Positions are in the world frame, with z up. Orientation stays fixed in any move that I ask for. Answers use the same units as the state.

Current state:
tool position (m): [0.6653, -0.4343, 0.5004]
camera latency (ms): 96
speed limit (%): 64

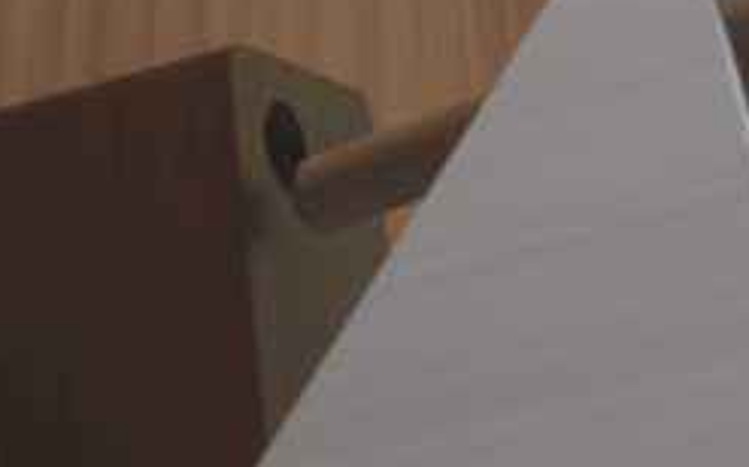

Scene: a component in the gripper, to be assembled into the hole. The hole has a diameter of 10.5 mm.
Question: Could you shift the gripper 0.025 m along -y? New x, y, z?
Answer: [0.6653, -0.4593, 0.5004]
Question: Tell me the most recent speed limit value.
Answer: 64%
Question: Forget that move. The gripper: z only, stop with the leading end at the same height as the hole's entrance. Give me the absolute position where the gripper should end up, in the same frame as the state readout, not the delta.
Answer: [0.6653, -0.4343, 0.4976]
